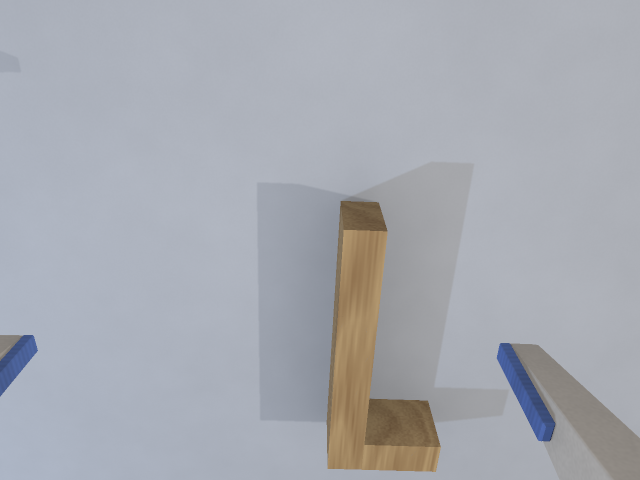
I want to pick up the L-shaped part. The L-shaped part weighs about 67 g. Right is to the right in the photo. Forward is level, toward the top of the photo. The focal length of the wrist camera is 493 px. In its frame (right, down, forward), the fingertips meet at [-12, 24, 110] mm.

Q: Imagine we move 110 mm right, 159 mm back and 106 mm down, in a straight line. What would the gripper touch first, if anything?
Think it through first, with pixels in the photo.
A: Path of the gripper's tip: [268, 346] to [496, 459]
Height above the table: 130 mm to 24 mm
After 201 mm, a finger hits the L-shaped part at [386, 456].
Answer: The L-shaped part
